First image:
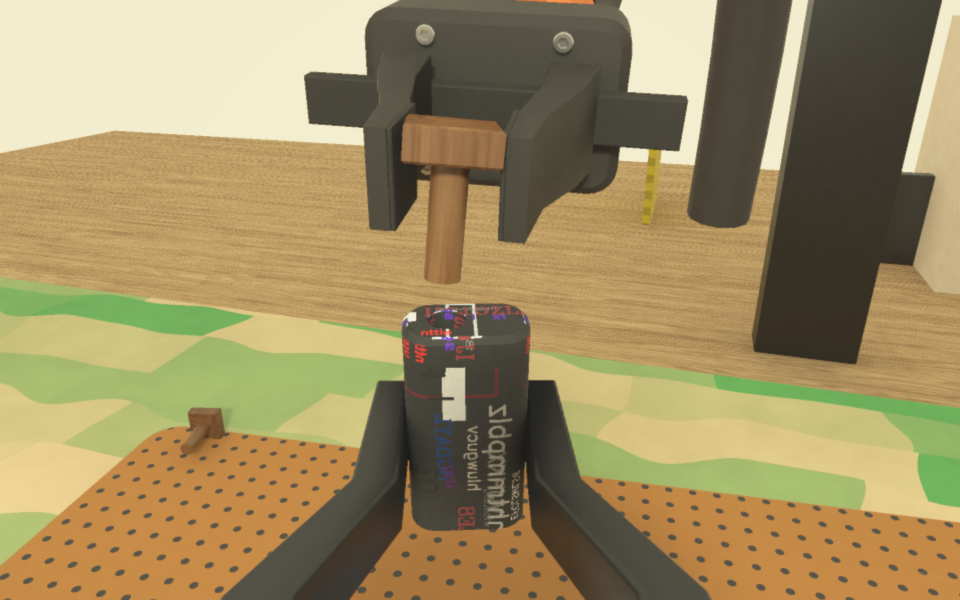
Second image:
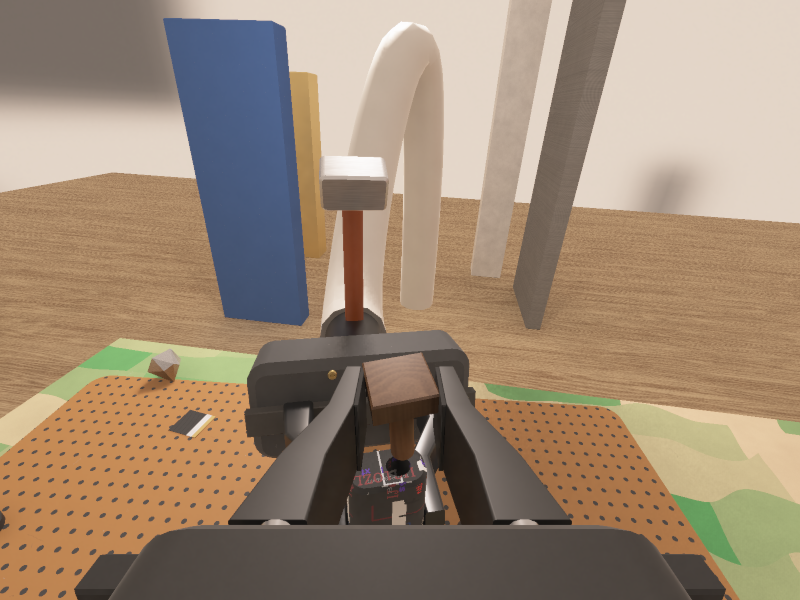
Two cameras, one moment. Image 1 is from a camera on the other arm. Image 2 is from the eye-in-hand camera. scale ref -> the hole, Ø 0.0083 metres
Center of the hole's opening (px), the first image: (447, 319)
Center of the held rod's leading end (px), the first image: (442, 278)
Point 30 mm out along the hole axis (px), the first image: (444, 176)
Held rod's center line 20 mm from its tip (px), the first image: (449, 179)
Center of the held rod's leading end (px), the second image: (402, 449)
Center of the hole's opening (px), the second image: (398, 465)
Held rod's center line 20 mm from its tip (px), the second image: (400, 405)
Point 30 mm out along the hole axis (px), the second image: (400, 390)
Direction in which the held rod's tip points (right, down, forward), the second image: [0.04, 0.85, 0.52]
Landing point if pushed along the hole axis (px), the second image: (401, 469)
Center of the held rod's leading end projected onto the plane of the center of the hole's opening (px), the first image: (443, 315)
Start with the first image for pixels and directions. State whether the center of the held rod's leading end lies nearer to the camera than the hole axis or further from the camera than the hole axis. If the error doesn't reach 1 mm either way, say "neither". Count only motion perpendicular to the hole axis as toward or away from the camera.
Further
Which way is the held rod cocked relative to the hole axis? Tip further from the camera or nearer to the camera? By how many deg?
7 deg nearer
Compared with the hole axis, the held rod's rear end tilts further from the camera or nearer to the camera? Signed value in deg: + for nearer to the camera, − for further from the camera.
-7
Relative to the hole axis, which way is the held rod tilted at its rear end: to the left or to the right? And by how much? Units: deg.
5 deg right
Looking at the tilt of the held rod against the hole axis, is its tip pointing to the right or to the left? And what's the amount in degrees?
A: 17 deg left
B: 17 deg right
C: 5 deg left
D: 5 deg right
C
